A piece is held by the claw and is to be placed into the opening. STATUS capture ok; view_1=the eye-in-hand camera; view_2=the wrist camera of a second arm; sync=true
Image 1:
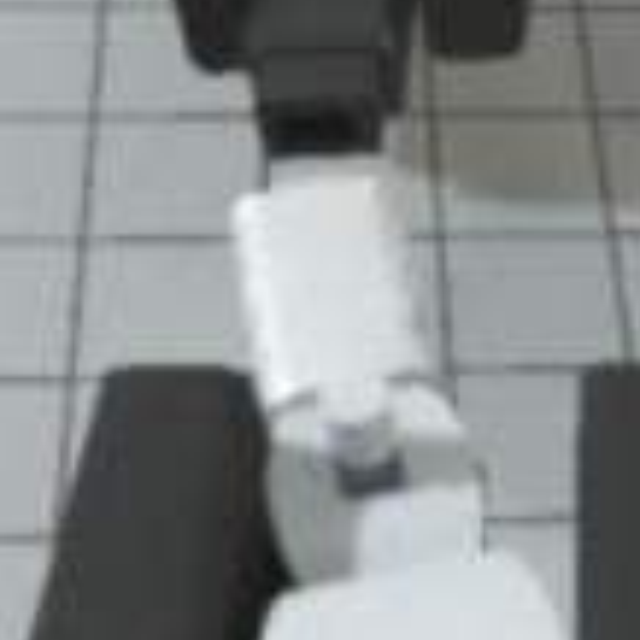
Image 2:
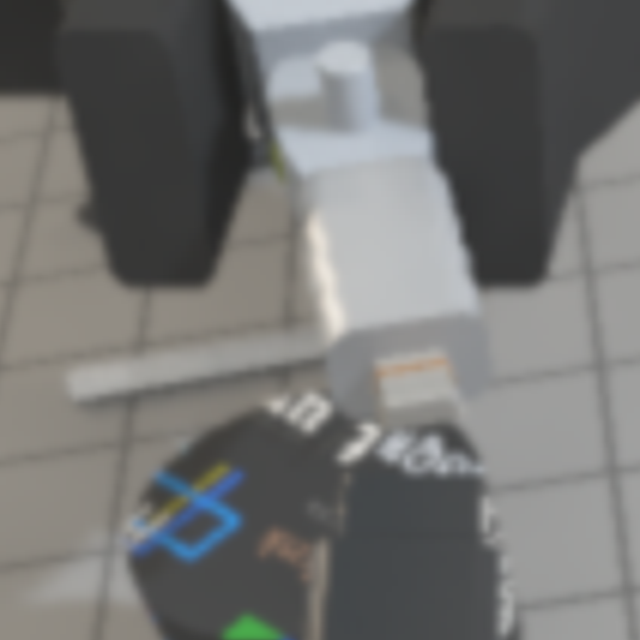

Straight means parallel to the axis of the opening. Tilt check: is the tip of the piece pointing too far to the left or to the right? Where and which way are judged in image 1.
left
